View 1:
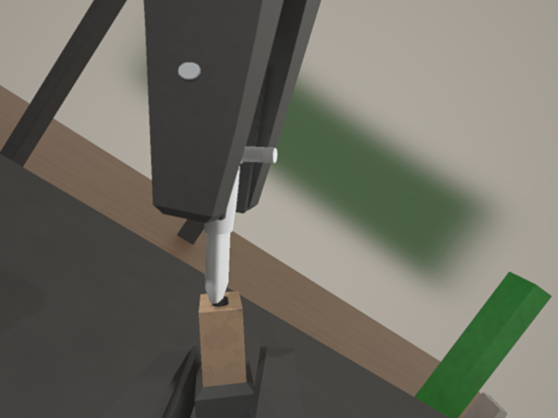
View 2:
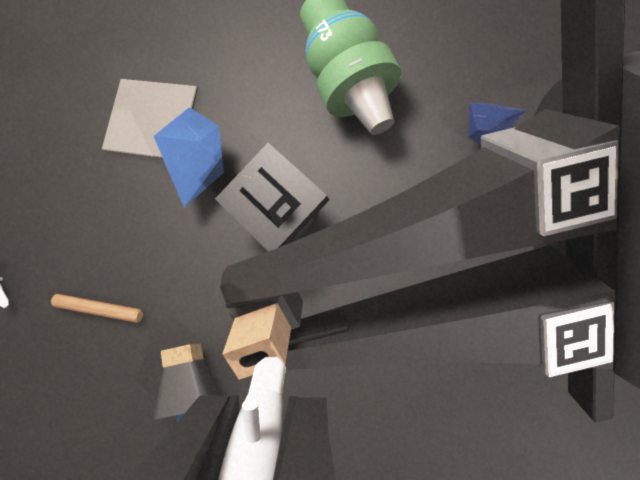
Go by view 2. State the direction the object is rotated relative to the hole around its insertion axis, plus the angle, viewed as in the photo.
clockwise, 23°

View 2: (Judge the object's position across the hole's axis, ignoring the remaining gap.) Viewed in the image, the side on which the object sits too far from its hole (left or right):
Right

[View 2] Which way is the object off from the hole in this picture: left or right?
right

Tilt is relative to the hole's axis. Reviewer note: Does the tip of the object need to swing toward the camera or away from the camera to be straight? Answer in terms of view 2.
The tip needs to swing 6° toward the camera.

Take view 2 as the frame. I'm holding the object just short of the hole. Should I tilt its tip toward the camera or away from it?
Toward the camera.

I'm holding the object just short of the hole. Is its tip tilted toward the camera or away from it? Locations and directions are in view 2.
Away from the camera.

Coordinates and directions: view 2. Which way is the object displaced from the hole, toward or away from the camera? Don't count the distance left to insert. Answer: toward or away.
toward

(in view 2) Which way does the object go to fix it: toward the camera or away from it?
Away from the camera, 2 mm.
